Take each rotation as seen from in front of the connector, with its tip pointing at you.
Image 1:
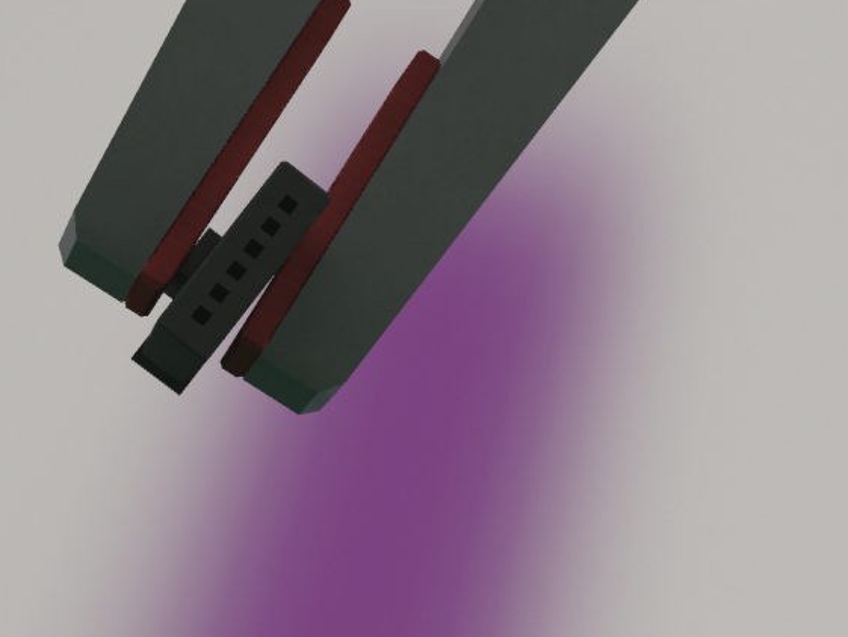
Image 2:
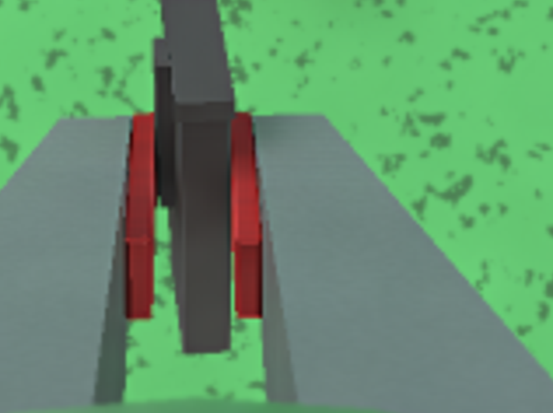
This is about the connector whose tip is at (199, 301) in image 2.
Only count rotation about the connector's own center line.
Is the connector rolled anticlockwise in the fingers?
No
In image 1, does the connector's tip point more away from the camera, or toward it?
Toward
